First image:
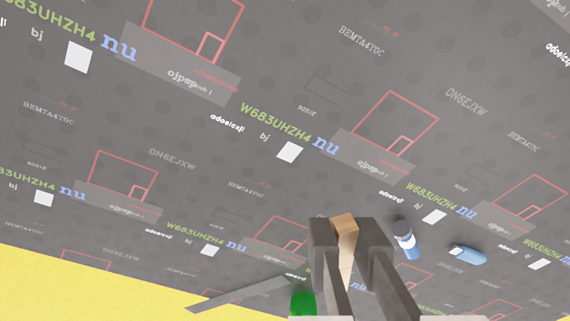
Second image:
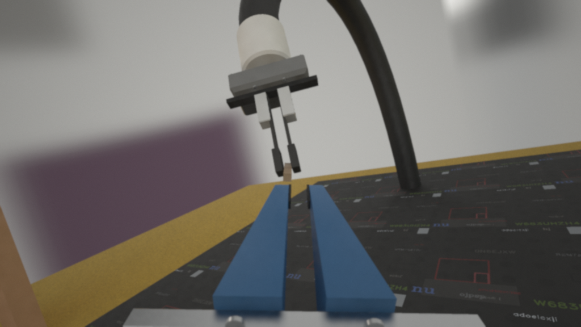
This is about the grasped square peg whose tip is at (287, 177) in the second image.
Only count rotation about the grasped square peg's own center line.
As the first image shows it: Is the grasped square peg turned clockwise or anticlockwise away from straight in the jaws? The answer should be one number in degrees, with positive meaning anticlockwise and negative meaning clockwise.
18

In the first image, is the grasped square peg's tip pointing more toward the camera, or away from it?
away
